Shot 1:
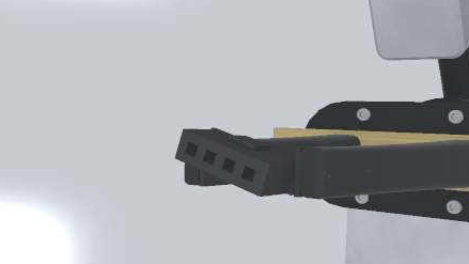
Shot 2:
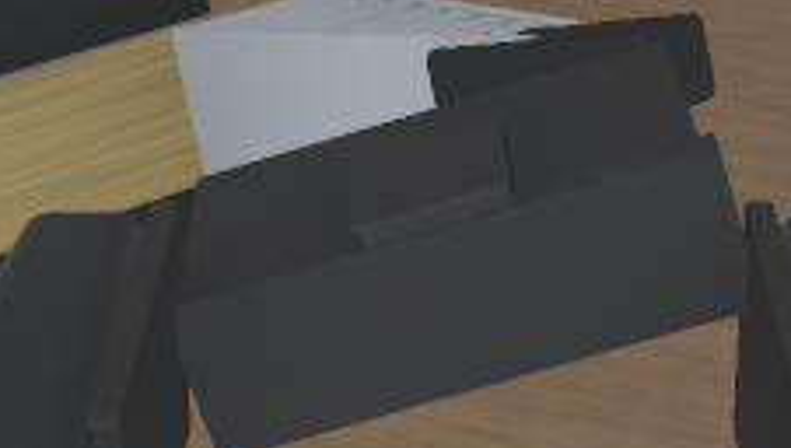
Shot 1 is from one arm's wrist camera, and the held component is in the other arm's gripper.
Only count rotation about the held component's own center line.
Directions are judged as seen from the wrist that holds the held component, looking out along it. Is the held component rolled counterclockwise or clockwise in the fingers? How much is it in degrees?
Counterclockwise, 17°
